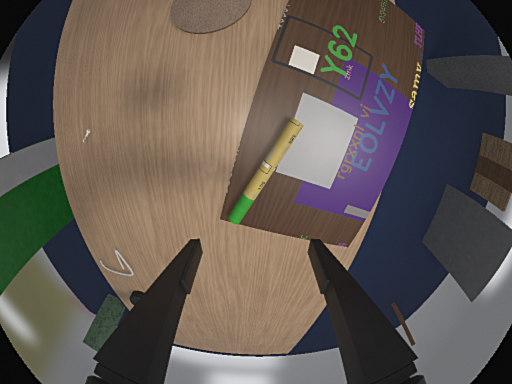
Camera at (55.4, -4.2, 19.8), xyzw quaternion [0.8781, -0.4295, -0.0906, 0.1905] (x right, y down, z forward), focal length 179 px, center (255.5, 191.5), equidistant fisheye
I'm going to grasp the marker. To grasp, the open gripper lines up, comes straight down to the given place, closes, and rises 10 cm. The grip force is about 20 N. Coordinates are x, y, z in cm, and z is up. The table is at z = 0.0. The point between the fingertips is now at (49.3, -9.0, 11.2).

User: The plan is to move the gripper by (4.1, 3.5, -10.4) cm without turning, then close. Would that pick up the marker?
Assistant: No

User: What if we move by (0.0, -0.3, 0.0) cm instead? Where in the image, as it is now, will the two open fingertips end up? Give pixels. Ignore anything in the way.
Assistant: (205, 247) and (311, 247)

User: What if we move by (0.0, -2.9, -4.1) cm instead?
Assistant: (241, 231) and (318, 229)

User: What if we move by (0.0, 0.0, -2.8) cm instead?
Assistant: (210, 222) and (300, 221)

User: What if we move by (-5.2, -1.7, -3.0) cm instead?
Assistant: (199, 263) and (272, 265)

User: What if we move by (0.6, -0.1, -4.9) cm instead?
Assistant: (219, 204) and (300, 204)

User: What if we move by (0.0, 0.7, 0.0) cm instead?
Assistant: (191, 239) and (301, 240)

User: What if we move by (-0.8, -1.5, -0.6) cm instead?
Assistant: (216, 256) and (311, 254)

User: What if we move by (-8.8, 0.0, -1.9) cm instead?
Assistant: (169, 279) and (235, 285)
